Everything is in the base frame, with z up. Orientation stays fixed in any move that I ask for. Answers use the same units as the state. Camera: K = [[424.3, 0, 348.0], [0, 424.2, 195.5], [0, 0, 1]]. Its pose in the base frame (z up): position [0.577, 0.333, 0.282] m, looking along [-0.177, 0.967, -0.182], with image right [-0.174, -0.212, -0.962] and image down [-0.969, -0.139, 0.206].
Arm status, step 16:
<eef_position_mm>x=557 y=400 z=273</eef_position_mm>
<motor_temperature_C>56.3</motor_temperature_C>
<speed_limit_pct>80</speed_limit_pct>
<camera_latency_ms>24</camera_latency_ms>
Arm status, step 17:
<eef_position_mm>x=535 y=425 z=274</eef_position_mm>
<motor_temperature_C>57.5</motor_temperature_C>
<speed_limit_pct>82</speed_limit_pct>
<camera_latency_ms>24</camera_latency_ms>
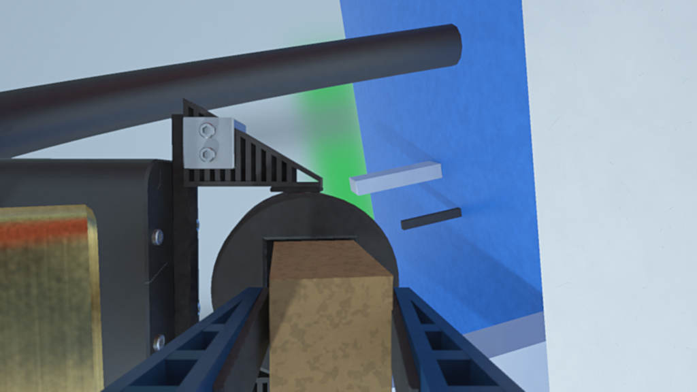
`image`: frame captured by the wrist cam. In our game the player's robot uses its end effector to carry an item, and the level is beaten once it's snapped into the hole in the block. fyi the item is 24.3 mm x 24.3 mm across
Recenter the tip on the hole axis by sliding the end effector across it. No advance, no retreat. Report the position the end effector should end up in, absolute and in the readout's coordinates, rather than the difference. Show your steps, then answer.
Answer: Now at x=535 y=425 z=274
Move by x=-3 y=0 z=1
x: 535 - 3 = 532
y: 425 + 0 = 425
z: 274 + 1 = 275
=> x=532 y=425 z=275

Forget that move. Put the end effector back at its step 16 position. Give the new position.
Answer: x=557 y=400 z=273

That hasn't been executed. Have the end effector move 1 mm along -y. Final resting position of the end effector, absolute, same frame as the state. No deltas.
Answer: x=535 y=424 z=274
